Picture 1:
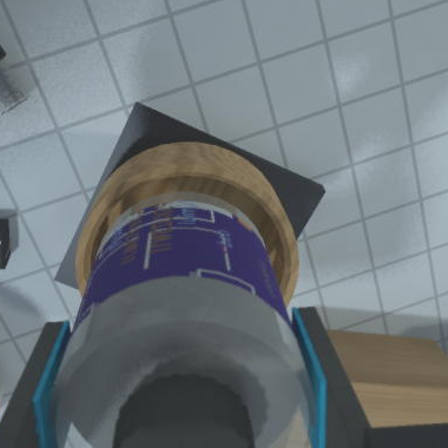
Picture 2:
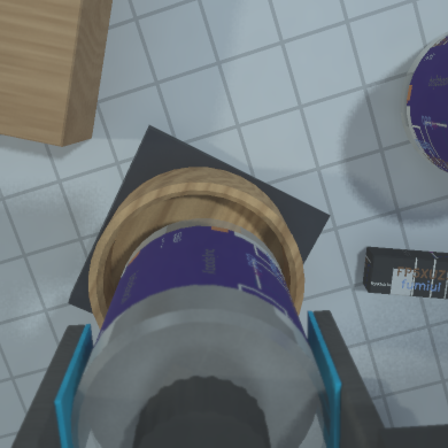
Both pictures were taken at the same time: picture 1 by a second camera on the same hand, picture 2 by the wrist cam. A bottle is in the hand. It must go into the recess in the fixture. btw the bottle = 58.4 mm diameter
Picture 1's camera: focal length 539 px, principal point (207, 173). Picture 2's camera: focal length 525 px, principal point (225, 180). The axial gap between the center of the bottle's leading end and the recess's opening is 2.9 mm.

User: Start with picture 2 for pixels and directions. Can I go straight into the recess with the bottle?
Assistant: Yes. It's lined up and straight, so slide it straight in.
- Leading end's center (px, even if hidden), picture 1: (182, 269)
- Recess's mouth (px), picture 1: (188, 270)
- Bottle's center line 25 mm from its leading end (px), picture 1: (183, 310)
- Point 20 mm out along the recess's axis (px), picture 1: (189, 301)
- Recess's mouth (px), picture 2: (197, 287)
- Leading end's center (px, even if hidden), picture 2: (202, 295)
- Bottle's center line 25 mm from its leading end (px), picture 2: (202, 330)
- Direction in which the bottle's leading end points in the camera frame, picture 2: [-0.04, -0.21, 0.98]
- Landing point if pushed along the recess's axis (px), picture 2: (202, 292)
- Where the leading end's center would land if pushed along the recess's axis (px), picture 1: (182, 265)

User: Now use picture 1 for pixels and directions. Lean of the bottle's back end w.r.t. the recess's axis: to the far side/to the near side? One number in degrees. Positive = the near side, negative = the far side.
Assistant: 0.0
